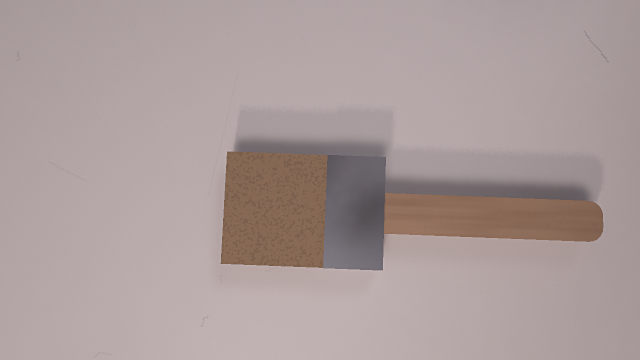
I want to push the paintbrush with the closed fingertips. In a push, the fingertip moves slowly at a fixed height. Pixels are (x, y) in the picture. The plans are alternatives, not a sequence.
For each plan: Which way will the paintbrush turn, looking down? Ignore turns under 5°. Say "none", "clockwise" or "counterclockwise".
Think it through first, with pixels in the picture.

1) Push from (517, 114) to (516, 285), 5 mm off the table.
Center of mass: (372, 212)
Looking along the push, its line passes 66 mm left of the center of mass.
Pushing on the left turns it clockwise.
Answer: clockwise

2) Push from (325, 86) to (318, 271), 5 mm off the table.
Center of mass: (372, 212)
Looking along the push, its line passes 24 mm right of the center of mass.
Pushing on the right turns it counterclockwise.
Answer: counterclockwise
